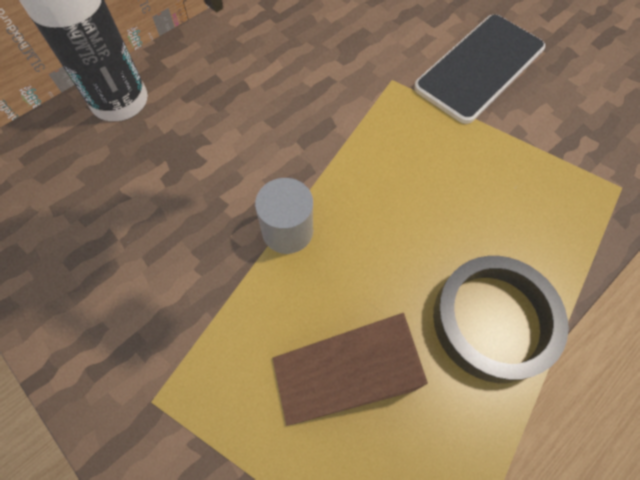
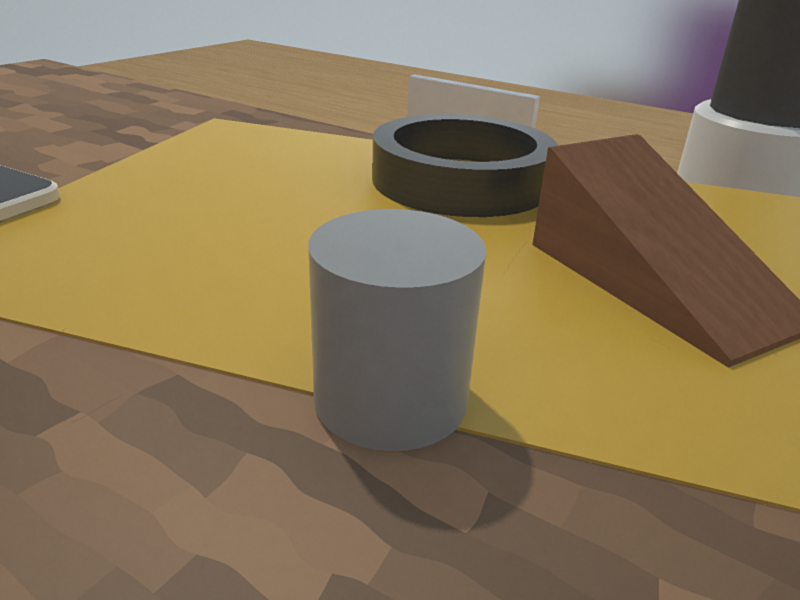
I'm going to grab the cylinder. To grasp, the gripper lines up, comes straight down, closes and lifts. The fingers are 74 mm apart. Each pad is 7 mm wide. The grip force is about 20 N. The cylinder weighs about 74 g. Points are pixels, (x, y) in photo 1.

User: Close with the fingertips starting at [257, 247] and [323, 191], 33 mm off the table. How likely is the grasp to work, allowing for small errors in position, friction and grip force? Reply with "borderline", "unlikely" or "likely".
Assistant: likely
